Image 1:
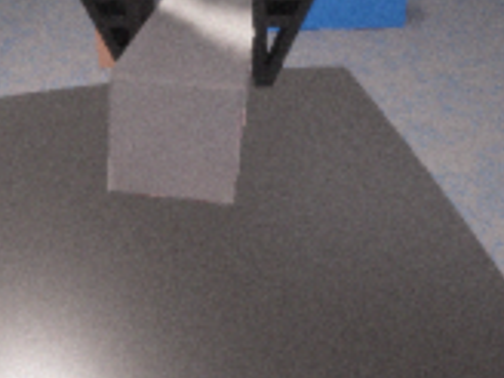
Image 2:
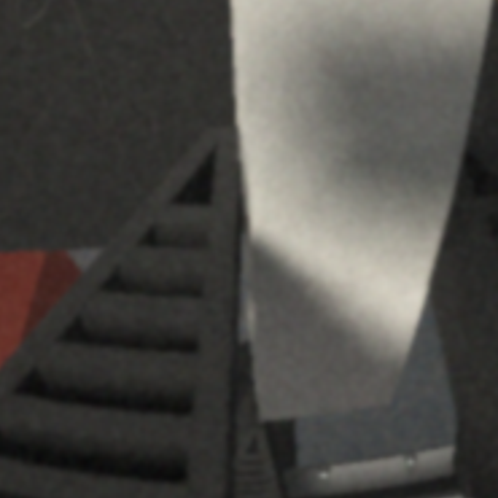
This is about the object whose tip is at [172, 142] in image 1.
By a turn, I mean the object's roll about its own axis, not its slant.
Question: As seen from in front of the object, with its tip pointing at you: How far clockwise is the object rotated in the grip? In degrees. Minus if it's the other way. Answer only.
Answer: 6
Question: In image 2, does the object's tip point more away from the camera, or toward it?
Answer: away
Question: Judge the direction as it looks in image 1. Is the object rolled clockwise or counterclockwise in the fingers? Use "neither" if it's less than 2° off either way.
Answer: clockwise
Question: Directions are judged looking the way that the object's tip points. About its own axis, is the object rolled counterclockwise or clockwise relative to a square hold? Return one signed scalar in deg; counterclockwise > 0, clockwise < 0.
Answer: 6
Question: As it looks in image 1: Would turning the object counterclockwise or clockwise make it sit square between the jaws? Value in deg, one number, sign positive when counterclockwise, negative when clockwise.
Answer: 6
